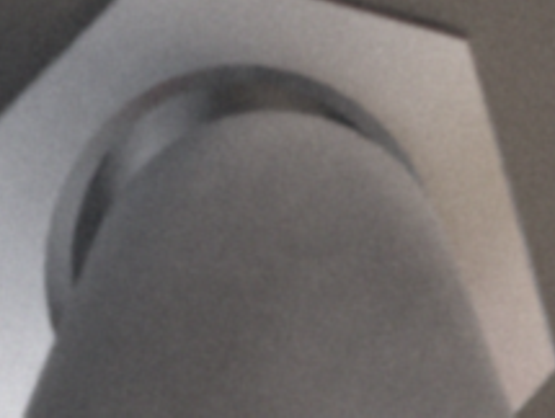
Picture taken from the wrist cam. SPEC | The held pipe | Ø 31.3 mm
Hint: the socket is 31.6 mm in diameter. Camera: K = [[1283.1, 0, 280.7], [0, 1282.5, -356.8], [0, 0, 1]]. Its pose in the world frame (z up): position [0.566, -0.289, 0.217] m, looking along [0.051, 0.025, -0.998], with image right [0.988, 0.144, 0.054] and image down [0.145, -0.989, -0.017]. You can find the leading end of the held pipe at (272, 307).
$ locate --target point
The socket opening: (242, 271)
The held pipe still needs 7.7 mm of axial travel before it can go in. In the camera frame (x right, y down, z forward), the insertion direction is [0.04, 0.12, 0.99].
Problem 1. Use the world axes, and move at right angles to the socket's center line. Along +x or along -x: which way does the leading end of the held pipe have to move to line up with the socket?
-x

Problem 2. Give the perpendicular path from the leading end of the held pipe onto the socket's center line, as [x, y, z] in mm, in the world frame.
[-2.9, -0.4, -0.3]

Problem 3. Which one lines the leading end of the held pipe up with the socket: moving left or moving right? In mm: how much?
3.0 mm left

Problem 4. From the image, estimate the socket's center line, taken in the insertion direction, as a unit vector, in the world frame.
[0.11, -0.08, -0.99]

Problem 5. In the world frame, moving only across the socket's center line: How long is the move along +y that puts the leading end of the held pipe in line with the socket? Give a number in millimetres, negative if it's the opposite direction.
-0.4

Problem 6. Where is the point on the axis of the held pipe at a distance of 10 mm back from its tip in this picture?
(271, 360)

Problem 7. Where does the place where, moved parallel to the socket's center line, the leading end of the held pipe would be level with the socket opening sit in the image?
(276, 272)

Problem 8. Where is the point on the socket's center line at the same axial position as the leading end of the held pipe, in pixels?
(236, 305)
